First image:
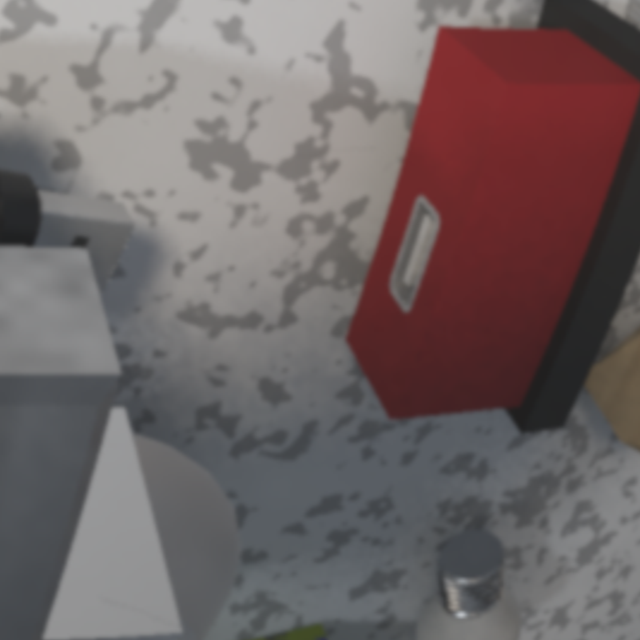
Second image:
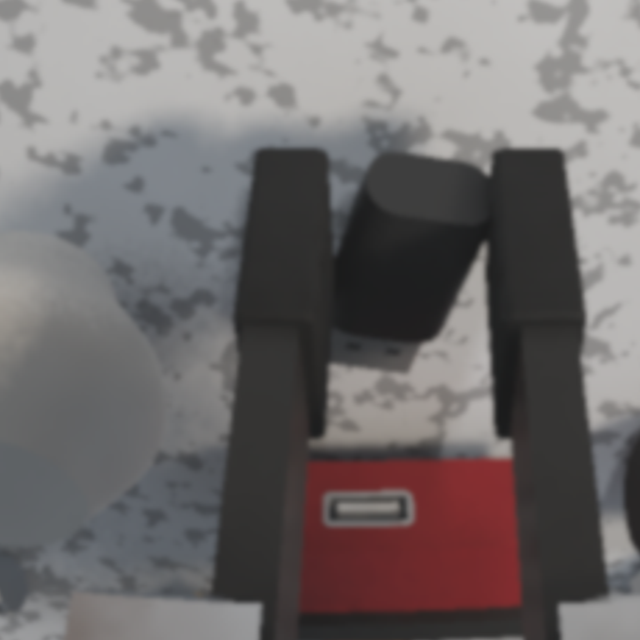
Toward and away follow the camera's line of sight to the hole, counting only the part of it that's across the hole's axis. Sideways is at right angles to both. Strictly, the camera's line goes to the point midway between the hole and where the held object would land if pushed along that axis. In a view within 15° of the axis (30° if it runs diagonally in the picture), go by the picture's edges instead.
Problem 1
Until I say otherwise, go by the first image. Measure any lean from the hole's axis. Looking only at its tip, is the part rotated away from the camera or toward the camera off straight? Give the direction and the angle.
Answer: Away from the camera, 14.5°

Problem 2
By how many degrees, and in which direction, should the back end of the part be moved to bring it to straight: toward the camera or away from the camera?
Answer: 14.5°, away from the camera

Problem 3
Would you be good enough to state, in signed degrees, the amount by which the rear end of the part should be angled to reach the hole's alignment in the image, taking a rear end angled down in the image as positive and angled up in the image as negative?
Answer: +4.2°
